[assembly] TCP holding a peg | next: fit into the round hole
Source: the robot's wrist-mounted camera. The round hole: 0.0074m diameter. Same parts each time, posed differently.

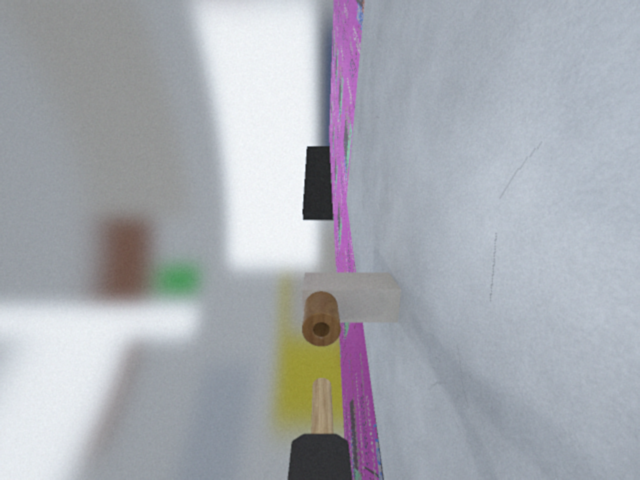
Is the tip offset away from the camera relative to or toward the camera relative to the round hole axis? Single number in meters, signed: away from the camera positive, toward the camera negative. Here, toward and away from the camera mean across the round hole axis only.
0.0000

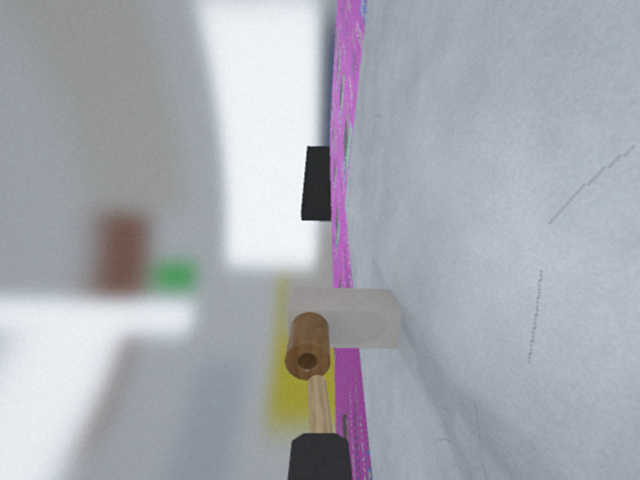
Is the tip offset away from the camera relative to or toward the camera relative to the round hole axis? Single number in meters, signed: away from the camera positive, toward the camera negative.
-0.0030

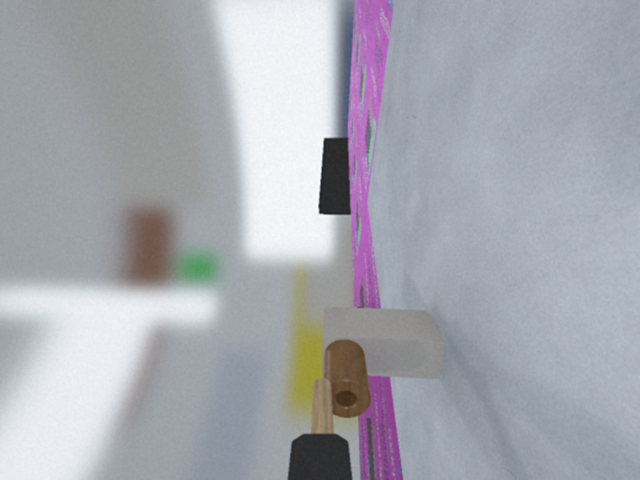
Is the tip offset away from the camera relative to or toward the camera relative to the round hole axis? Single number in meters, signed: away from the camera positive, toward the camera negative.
-0.0102

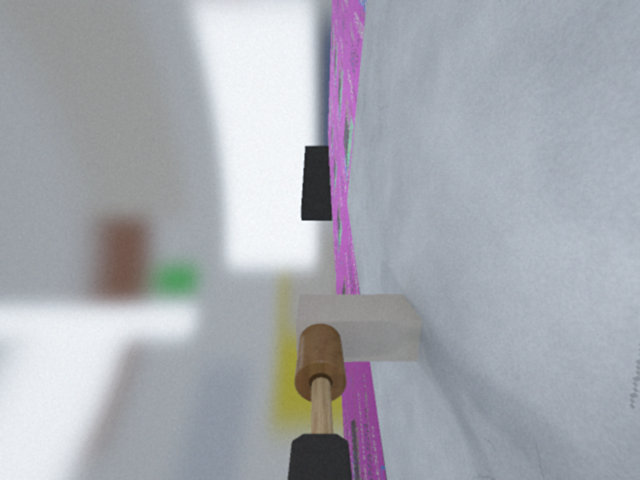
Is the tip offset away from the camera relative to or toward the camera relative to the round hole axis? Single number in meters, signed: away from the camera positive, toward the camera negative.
-0.0003

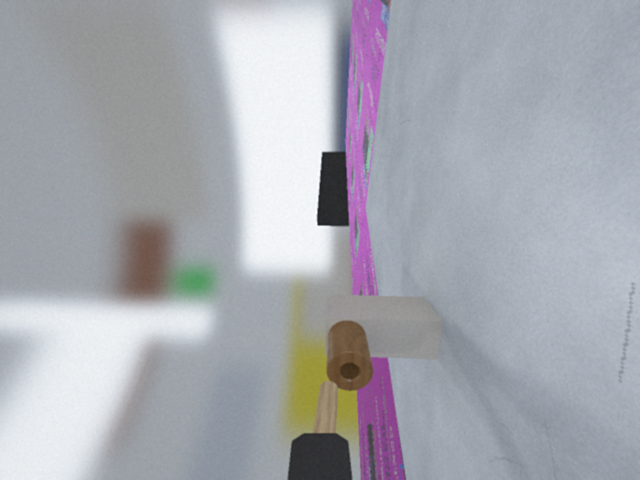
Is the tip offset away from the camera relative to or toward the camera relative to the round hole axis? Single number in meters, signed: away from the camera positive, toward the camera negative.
-0.0034

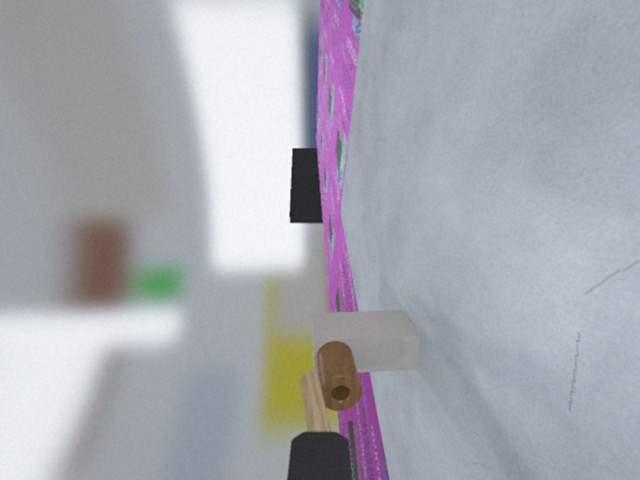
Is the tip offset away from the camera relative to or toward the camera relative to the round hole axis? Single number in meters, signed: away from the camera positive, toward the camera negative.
-0.0211

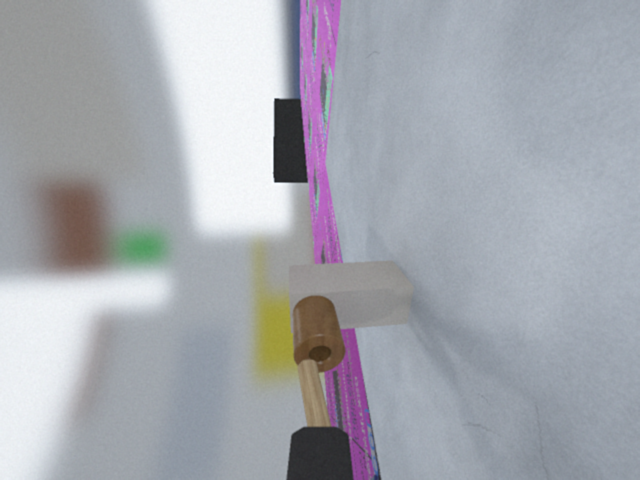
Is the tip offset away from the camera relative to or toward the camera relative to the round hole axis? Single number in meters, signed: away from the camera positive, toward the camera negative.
-0.0013

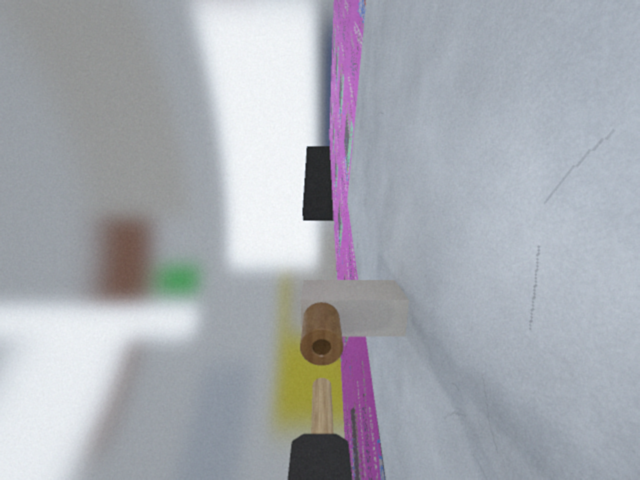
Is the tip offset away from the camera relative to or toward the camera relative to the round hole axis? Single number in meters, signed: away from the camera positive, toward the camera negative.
0.0001
